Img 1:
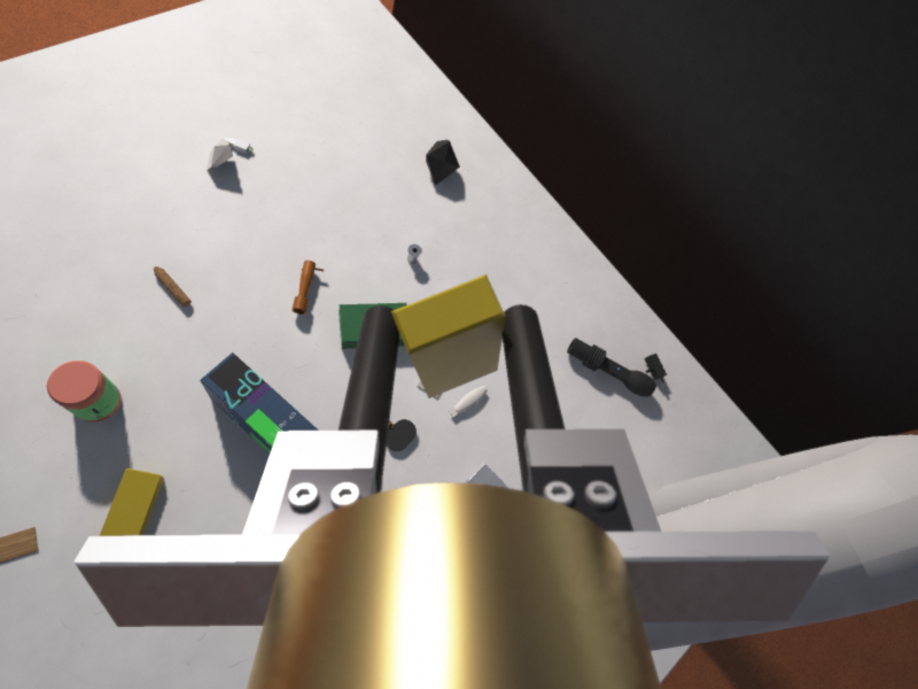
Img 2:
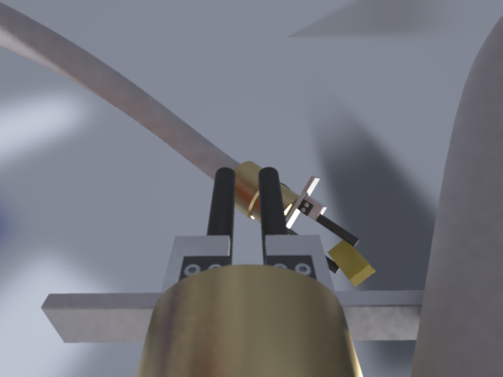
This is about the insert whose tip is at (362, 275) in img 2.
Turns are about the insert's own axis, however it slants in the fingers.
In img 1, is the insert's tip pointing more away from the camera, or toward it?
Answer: Away
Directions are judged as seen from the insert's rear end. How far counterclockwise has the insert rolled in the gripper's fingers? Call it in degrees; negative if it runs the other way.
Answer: +22
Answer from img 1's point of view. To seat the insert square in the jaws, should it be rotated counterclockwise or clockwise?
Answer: Clockwise
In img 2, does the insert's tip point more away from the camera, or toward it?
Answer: Toward
